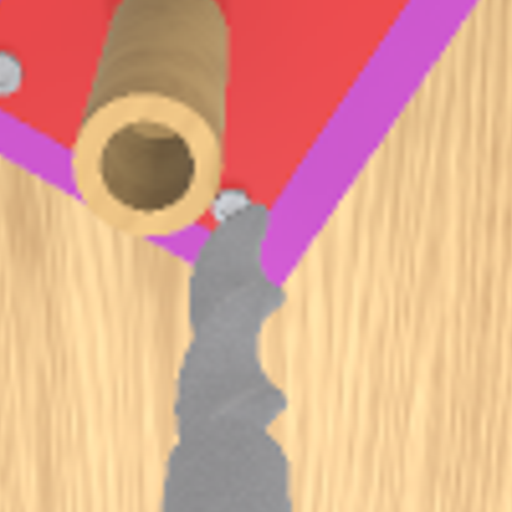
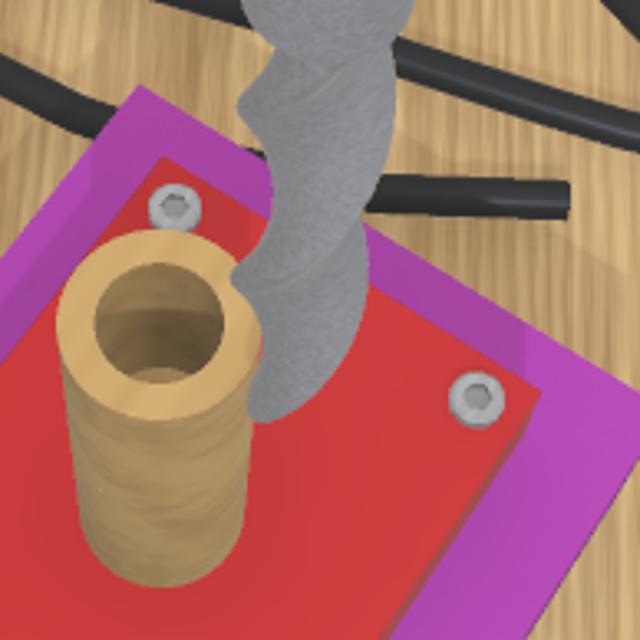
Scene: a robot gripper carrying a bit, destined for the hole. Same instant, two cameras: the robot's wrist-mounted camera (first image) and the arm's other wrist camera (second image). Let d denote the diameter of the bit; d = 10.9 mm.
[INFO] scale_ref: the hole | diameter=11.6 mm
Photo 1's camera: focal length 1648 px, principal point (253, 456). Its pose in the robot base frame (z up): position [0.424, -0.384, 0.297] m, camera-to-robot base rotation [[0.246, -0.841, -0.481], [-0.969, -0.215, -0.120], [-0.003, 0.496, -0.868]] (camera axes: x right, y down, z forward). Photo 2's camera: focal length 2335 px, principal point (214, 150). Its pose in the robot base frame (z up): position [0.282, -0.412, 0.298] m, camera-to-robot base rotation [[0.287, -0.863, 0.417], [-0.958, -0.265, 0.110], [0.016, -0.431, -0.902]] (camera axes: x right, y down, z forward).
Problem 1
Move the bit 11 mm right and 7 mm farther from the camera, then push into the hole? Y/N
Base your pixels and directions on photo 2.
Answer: No. That move goes the wrong way. Tilt the bit's tail end 2.8° closer to the camera, pivoting on its leading end. Shift the bit 11 mm left and 7 mm farther from the camera. Then guide it straight in.
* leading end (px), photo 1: (239, 241)
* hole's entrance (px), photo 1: (147, 166)
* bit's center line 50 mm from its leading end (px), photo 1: (230, 420)
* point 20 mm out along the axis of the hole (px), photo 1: (136, 228)
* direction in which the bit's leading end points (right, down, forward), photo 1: [0.01, -0.45, 0.89]
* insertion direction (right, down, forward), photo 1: [0.00, -0.50, 0.87]
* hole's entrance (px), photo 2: (159, 322)
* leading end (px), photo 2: (289, 372)
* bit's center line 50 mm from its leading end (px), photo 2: (318, 78)
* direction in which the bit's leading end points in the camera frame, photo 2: [-0.01, 0.47, 0.88]
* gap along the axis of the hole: 7 mm
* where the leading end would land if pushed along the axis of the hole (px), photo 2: (285, 400)
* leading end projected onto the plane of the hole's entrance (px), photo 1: (240, 219)
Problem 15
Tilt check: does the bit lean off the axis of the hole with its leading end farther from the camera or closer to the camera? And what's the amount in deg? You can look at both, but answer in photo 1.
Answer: farther, 2.7°
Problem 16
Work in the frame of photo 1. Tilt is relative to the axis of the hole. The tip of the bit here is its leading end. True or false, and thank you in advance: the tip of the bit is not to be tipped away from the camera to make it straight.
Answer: True
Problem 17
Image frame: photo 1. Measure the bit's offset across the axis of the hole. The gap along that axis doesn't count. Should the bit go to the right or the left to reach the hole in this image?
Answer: The left
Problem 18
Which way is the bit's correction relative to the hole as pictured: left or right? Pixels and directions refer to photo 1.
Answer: Left
